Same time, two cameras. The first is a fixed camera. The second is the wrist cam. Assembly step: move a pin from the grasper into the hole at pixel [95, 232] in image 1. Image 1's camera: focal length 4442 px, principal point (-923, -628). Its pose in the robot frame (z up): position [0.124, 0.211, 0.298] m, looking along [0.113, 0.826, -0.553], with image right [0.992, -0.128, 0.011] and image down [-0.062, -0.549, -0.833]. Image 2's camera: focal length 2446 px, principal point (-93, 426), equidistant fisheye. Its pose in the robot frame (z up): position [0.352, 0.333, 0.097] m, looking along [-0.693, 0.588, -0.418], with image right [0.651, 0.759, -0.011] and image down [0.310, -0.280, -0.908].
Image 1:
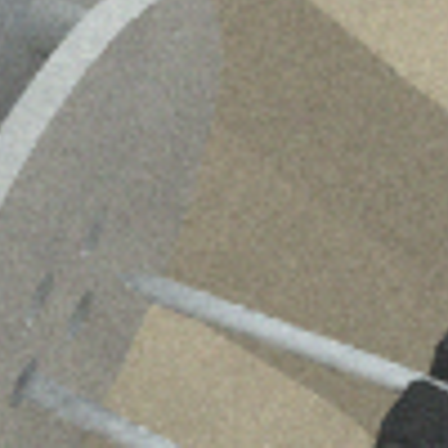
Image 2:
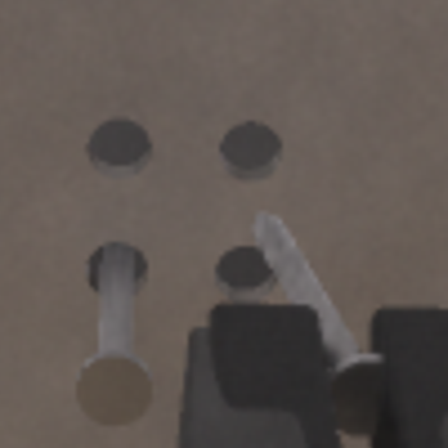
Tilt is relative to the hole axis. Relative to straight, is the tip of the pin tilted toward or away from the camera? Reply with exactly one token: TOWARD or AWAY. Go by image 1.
TOWARD
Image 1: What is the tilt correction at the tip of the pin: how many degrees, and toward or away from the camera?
6° away from the camera
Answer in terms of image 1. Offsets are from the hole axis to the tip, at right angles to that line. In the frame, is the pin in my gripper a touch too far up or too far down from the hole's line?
down
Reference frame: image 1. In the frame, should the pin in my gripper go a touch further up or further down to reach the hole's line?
up
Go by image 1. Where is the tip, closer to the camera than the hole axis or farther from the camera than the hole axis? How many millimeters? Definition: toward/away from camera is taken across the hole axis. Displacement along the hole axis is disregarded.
3 mm farther
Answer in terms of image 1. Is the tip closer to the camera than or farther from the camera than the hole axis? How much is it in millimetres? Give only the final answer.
3 mm farther
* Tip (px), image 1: (116, 275)
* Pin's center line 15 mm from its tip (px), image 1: (297, 342)
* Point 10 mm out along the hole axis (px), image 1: (208, 288)
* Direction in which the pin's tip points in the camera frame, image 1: [-0.87, -0.28, 0.41]
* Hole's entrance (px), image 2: (251, 152)
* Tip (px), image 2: (259, 214)
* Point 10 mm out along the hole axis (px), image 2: (257, 198)
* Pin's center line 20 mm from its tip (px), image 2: (320, 318)
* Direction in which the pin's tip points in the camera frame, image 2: [-0.06, -0.41, 0.91]
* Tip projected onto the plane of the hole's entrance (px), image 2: (257, 204)
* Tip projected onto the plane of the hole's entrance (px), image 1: (92, 263)
